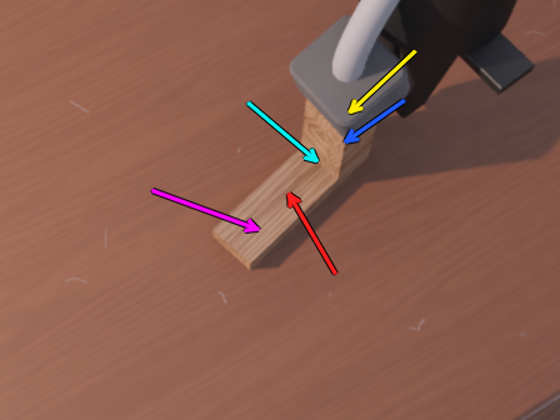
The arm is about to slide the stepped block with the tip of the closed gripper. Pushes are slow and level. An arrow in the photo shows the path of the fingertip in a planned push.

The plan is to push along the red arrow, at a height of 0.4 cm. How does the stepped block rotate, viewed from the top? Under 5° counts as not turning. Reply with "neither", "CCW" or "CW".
CW

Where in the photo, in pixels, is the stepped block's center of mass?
(321, 150)

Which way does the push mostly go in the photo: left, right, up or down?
up
